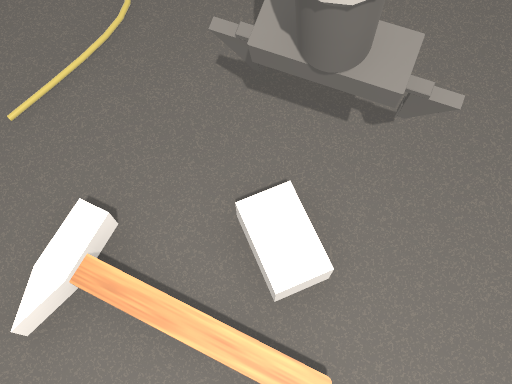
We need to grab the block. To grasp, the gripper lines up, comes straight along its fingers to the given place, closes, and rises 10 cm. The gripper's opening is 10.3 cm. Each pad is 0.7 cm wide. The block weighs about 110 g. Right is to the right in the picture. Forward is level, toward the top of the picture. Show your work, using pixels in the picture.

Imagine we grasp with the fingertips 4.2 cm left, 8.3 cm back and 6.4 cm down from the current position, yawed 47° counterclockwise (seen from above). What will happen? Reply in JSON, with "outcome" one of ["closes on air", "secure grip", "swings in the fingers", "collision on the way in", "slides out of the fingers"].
Open fingertips: (212, 251) and (328, 198)
Their height above the table: 2.7 cm
Way in: clear.
The fingers overlap it by 0.6 cm from their tips.
Width at the pads: 4.7 cm
Once gripped, the pads press on it head-on.
Weight: about 110 g
Center of mass: (282, 240)
The pads can hold that.
Answer: {"outcome": "secure grip"}
